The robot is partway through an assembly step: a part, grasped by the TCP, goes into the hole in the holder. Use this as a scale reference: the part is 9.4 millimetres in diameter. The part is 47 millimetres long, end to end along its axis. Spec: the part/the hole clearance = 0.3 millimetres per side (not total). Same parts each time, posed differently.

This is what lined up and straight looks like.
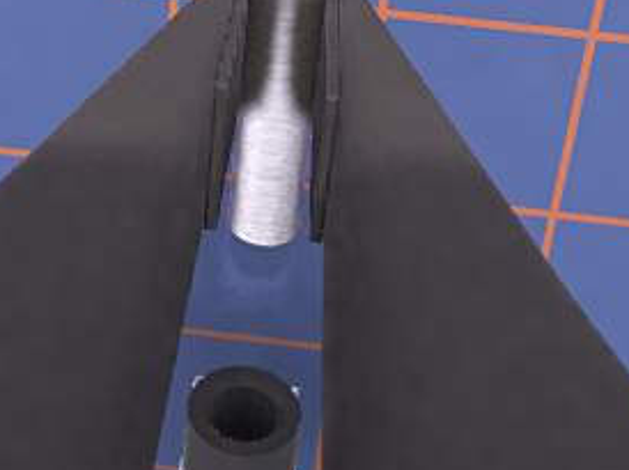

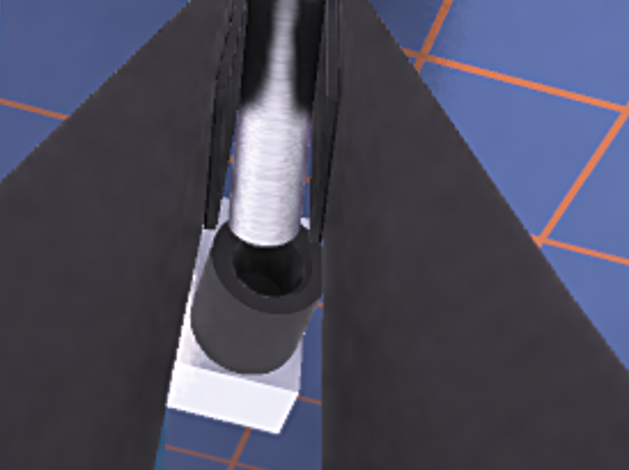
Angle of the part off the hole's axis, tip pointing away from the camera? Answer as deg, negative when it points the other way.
-14
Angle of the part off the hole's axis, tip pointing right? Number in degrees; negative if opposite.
13
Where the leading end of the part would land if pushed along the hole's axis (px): (253,256)

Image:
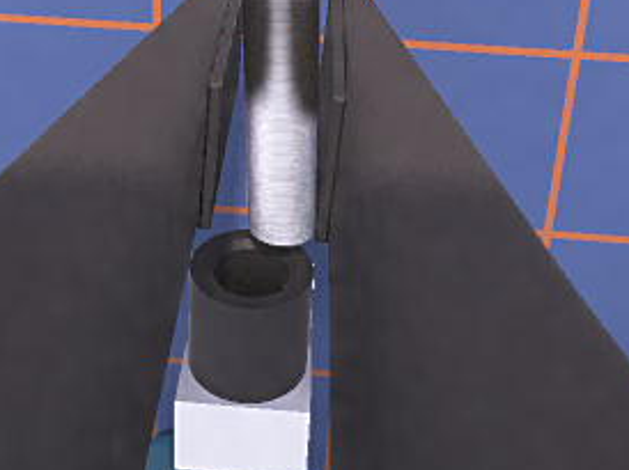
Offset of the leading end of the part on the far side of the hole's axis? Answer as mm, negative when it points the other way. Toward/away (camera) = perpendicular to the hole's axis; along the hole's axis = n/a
2
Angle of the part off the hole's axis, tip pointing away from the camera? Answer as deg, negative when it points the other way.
0
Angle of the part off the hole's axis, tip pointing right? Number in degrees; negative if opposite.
3
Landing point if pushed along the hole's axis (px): (282,259)

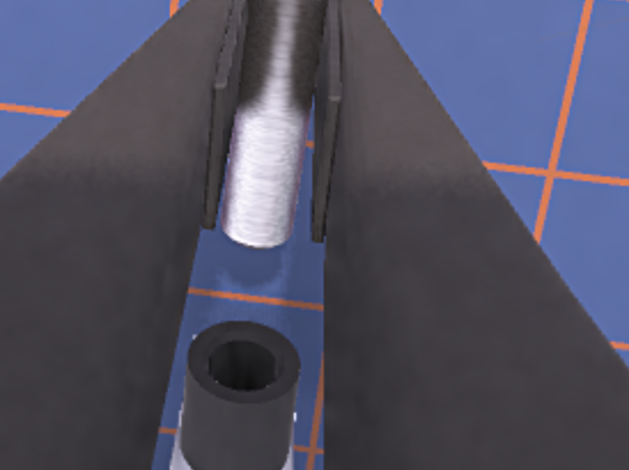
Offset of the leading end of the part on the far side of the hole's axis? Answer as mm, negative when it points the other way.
-4
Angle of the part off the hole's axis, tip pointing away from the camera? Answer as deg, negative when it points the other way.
-2
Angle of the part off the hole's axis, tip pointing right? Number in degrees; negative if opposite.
-2
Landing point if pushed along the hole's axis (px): (238,382)

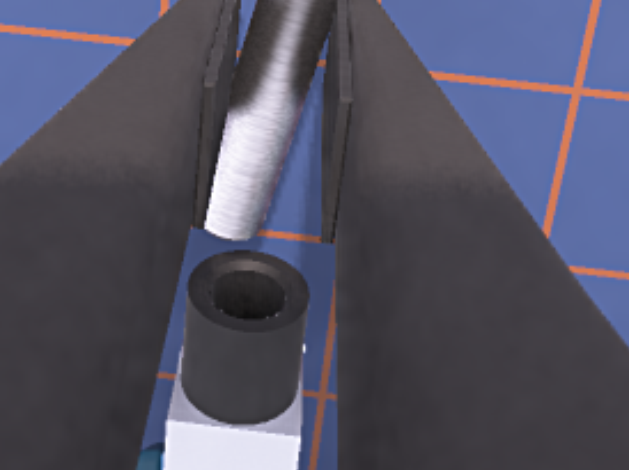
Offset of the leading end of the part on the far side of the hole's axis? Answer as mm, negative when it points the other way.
2
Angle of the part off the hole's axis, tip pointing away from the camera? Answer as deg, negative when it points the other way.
0
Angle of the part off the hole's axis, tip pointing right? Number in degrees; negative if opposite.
-11
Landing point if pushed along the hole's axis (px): (220,276)

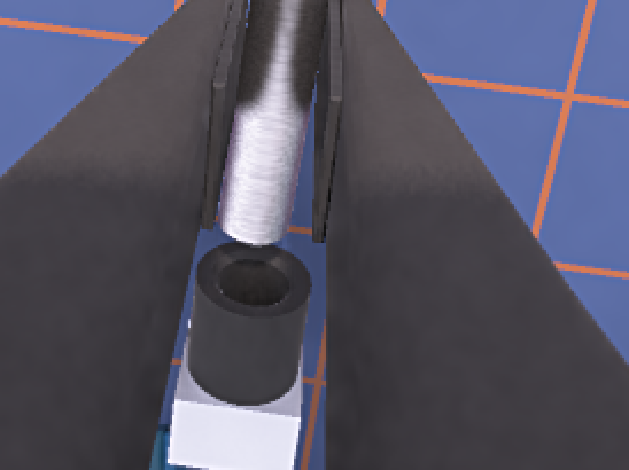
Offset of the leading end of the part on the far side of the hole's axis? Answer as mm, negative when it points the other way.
-4
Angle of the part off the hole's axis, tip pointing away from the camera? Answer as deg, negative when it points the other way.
0
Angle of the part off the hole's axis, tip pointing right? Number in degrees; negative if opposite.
-2
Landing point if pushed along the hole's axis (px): (243,297)

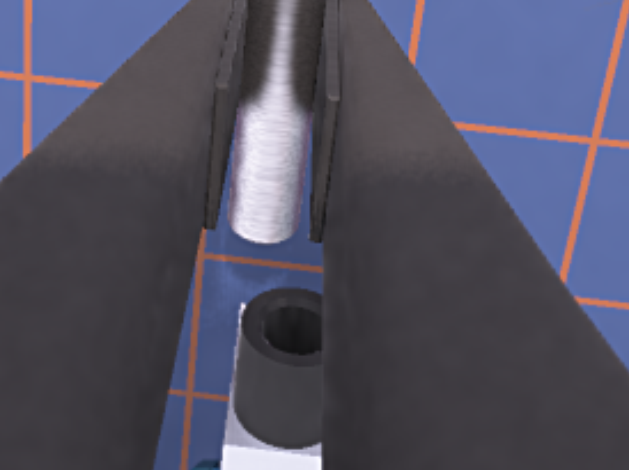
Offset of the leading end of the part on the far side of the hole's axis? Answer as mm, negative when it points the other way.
-6
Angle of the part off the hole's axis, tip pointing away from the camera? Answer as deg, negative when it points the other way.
2
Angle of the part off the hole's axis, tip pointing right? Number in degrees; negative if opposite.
0
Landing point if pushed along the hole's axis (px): (249,350)

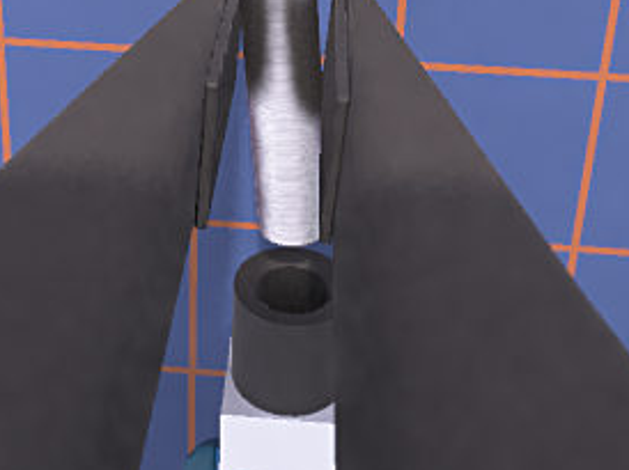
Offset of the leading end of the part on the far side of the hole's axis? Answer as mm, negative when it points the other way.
-2
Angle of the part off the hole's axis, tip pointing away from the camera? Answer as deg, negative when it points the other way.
1
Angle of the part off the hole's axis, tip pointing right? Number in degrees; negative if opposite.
6
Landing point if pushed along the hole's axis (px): (292,292)
